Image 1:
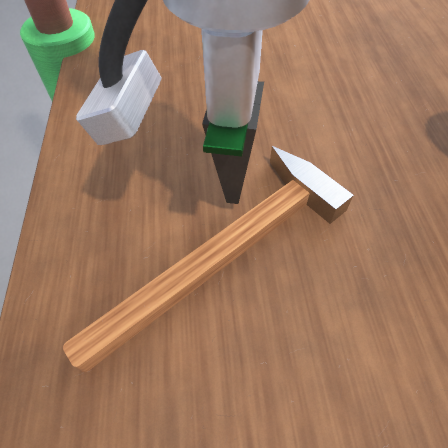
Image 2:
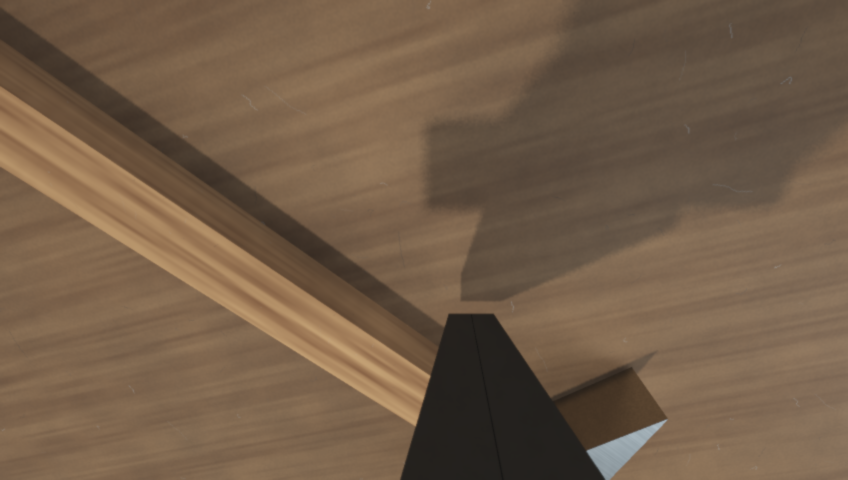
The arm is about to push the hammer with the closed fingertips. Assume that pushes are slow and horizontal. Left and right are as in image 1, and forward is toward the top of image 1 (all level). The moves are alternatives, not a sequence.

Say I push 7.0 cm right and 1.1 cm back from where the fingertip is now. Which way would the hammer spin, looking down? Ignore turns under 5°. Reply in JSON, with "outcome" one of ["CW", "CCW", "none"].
{"outcome": "CCW"}

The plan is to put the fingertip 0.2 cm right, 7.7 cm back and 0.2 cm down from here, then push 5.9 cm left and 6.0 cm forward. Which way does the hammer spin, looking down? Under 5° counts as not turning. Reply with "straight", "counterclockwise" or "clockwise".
clockwise

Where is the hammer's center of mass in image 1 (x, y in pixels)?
[296, 196]

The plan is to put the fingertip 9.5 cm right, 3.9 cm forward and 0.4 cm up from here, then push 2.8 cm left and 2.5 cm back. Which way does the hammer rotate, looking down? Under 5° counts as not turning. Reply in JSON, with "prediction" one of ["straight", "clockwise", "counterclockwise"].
{"prediction": "straight"}

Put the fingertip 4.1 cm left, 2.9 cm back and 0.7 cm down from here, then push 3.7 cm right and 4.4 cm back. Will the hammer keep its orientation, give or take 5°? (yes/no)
no

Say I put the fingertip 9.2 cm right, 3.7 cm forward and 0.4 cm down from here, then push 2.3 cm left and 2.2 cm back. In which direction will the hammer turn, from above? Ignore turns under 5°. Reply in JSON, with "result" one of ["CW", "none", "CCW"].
{"result": "none"}
